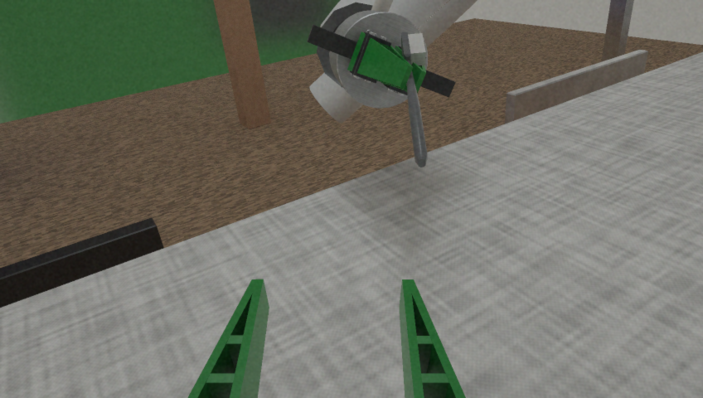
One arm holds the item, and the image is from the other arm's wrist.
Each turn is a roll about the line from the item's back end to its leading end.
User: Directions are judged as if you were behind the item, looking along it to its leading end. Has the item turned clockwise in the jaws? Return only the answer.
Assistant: Yes

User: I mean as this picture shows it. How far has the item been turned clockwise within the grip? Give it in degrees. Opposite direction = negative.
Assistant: -28

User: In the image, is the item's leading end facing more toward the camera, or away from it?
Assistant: Toward

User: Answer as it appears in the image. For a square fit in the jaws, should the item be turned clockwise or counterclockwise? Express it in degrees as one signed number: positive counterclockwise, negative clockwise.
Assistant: -28

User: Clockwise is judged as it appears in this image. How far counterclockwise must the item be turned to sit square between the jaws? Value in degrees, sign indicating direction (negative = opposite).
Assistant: -28
